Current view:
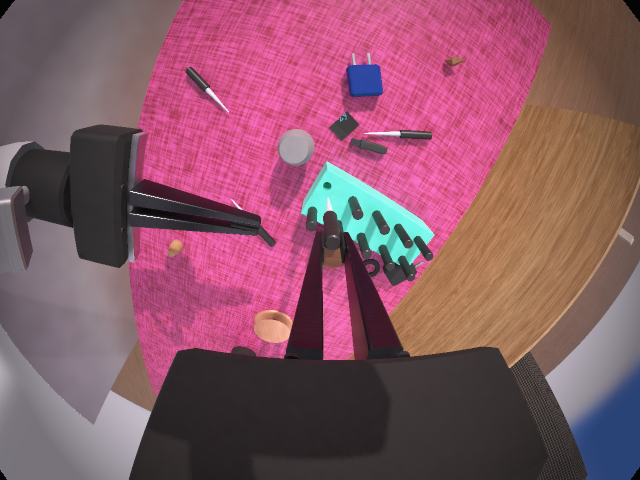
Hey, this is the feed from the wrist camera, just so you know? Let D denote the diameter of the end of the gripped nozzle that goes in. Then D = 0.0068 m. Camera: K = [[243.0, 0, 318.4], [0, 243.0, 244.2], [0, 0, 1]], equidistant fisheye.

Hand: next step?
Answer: It's lined up and straight, so push it straight in.
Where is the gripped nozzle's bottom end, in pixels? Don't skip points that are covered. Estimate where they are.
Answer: (328, 198)
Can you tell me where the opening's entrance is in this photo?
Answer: (327, 186)
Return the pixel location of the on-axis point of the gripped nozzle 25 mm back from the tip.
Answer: (329, 207)
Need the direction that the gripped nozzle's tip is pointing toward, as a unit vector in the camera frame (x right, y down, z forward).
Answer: [0.00, -0.49, 0.87]
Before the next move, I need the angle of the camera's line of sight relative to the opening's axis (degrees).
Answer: 16
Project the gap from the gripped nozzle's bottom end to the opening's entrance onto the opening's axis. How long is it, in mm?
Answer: Unclear from this far: about 37 to 66 mm. A closer look would settle it.
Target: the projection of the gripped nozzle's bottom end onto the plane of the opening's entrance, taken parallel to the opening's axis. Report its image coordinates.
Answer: (327, 186)
